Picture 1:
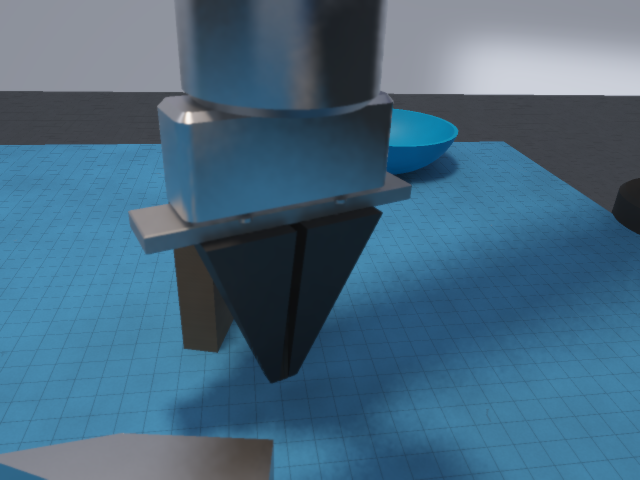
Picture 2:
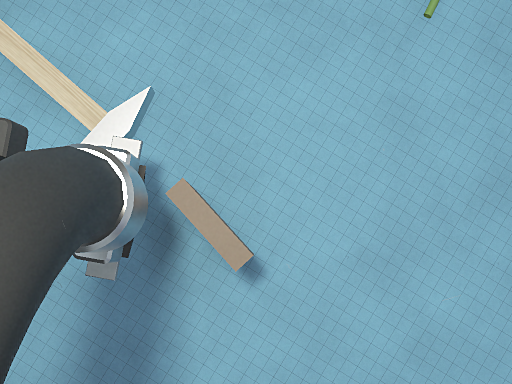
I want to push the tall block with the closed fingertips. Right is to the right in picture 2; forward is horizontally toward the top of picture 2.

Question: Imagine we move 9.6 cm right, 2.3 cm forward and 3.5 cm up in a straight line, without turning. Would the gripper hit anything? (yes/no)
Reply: yes
